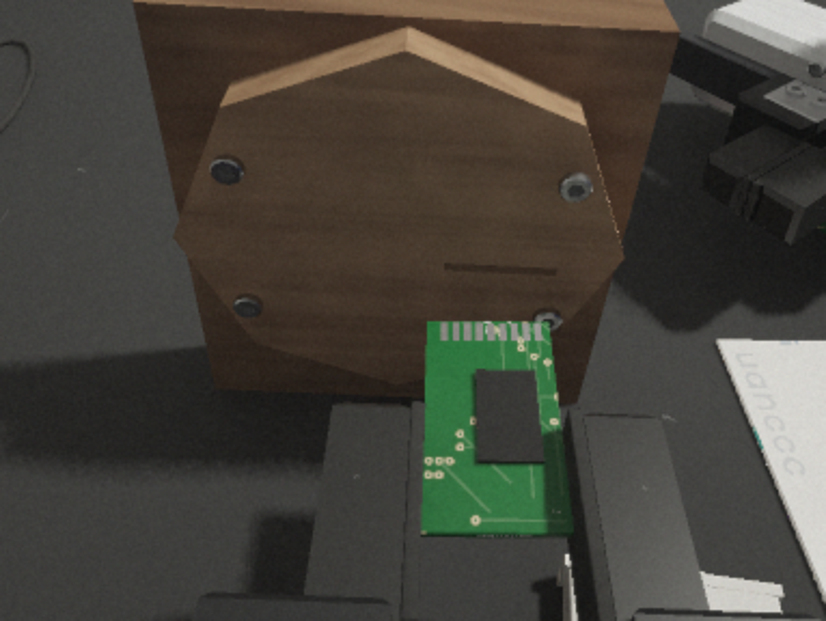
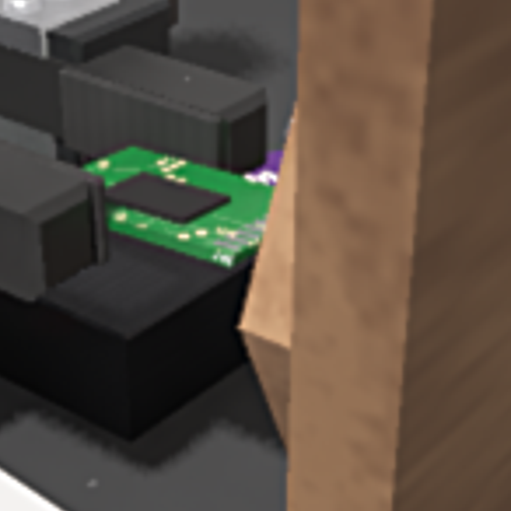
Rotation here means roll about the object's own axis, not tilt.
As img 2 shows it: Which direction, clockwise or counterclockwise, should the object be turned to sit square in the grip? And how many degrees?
4° counterclockwise
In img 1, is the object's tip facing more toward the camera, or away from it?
Away
